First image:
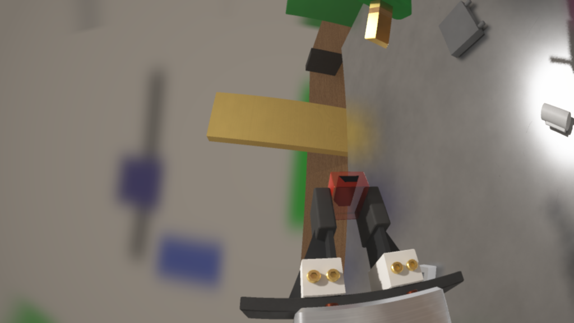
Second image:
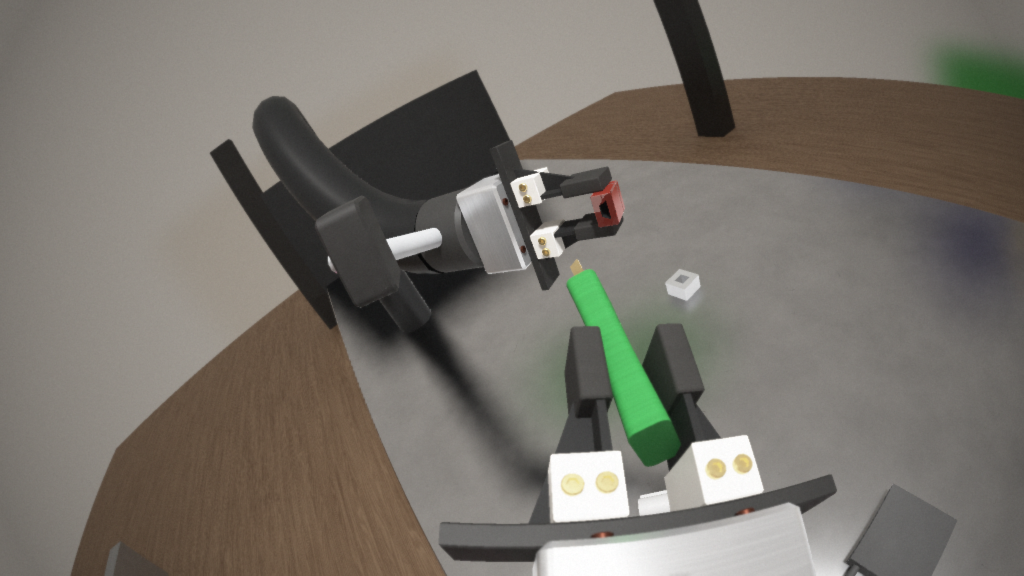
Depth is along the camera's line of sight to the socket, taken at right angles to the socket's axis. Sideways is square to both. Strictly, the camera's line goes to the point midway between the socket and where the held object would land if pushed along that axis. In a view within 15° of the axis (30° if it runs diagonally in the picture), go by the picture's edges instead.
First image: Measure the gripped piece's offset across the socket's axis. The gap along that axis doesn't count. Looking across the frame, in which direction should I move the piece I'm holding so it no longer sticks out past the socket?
To the left.
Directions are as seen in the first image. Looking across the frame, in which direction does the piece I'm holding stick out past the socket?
To the right.
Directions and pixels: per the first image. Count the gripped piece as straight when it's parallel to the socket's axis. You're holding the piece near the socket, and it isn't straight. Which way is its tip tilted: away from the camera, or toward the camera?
toward
